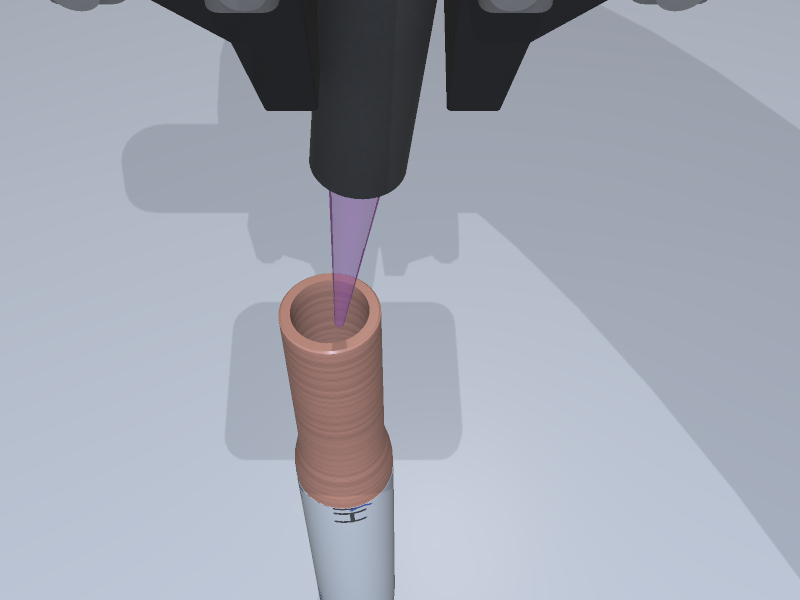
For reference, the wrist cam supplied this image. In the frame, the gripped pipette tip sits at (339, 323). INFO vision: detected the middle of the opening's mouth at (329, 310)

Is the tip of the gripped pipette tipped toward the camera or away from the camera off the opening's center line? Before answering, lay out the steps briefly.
Tip at (339, 323)
50 mm back along its center line: (365, 102)
If it were straight, that would be at (318, 84)
The difference has a component of 18.2 px toward the camera
At about 5.08 px/mm, that's 18.2 / 5.08 = 3.6 mm
Its upper end leans asin(3.6 / 50) = 4° that way, so its tip points away from the camera
=> Away
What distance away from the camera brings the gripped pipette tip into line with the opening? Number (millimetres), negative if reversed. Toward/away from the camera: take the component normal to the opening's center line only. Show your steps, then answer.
Tip at (339, 323), opening at (329, 310)
Gap along the axis ≈ 1.3 mm
Pushed straight in, it lands at (339, 327)
Its miss has a component of 17.7 px toward the camera
Scale that way ≈ 4.6 px/mm
Offset = 17.7 / 4.6 = 3.8 mm
=> +3.8
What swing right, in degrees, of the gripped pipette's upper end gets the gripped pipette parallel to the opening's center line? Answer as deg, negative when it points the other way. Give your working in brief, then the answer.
Tip at (339, 323)
50 mm back along its center line: (365, 102)
If it were straight, that would be at (318, 84)
The difference has a component of 44.2 px right
At about 7.94 px/mm, that's 44.2 / 7.94 = 5.6 mm
Its upper end leans asin(5.6 / 50) = 6° that way, so its tip points left
=> -6
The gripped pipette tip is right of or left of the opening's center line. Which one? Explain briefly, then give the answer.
Tip at (339, 323), opening at (329, 310)
Gap along the axis ≈ 1.3 mm
Pushed straight in, it lands at (339, 327)
Its miss has a component of 8.4 px right
Scale that way ≈ 5.83 px/mm
Offset = 8.4 / 5.83 = 1.4 mm
=> Right
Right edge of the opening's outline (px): (369, 307)
